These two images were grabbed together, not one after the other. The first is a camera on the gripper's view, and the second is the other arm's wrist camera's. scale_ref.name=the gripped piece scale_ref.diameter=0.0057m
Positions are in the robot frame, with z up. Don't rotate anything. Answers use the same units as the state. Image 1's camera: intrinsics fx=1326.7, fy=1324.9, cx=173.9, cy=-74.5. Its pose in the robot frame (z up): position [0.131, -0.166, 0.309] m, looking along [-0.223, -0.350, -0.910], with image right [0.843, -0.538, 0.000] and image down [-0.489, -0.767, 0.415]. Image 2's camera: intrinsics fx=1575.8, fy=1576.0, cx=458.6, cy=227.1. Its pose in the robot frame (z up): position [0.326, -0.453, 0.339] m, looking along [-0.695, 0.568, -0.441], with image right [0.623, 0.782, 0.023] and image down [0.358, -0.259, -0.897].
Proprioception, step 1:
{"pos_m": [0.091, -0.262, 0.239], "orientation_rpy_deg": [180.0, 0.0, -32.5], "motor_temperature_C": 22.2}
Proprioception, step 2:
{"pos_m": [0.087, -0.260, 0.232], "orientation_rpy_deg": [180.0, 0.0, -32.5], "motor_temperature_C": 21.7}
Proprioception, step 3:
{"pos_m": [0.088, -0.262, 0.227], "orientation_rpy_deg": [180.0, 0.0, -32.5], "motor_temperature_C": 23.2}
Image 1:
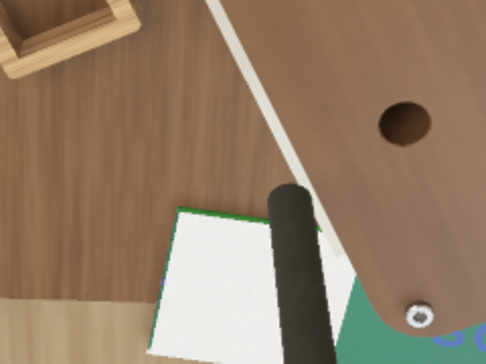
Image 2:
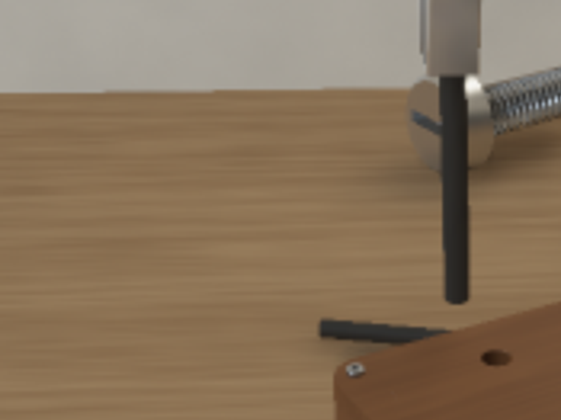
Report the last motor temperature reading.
23.2 C
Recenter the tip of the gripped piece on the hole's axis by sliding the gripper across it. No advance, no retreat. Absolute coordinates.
[0.105, -0.264, 0.227]
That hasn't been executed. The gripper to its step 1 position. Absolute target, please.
[0.091, -0.262, 0.239]
